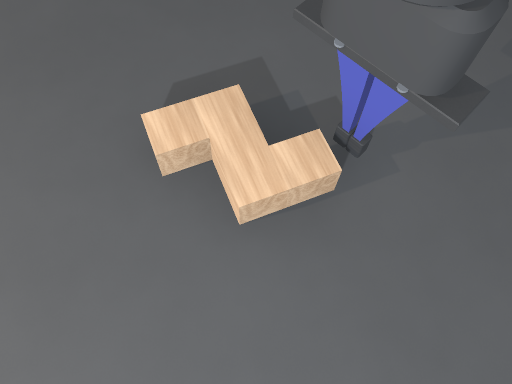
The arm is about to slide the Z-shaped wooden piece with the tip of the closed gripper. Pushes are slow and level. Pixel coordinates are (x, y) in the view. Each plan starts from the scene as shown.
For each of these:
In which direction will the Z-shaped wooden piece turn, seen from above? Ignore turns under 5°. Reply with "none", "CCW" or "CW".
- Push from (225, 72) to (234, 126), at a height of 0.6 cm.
none
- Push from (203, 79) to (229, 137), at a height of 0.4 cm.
none
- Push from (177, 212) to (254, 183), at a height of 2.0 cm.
CCW
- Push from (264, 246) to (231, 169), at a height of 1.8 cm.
CW
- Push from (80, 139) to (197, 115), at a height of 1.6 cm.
CW
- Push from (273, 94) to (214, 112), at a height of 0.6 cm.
CCW
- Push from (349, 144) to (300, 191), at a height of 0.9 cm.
CW
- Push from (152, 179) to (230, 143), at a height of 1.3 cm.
CW
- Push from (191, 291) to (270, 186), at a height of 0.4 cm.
CCW
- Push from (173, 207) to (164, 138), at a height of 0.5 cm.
CW
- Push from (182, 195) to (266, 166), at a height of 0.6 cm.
CCW
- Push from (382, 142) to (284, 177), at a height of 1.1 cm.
CW
